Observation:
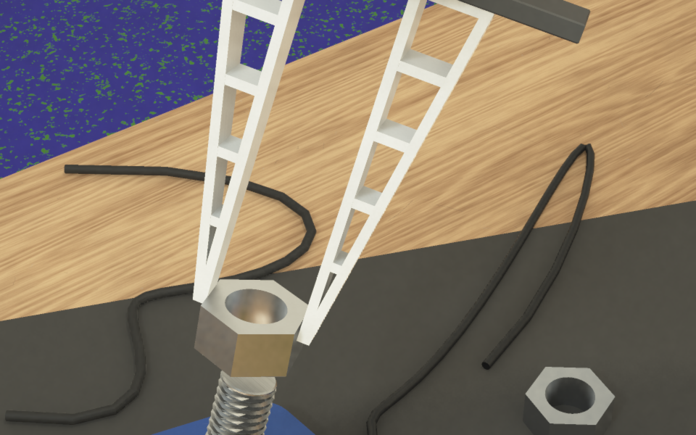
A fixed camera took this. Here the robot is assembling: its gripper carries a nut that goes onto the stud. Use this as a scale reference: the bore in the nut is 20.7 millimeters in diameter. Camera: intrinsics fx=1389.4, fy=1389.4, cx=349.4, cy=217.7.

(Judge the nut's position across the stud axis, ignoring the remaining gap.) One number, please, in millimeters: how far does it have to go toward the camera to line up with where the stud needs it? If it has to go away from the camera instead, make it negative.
-2.0 mm
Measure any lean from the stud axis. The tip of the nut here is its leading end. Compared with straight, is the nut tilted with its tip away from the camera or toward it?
It's tilted with its tip away from the camera.
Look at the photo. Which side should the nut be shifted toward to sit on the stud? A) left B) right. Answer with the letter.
B
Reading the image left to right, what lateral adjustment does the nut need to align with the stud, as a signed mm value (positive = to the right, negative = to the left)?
+2.7 mm
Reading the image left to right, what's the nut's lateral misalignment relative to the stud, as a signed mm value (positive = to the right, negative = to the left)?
-2.7 mm
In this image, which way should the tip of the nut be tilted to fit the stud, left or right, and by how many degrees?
Left, 3 degrees
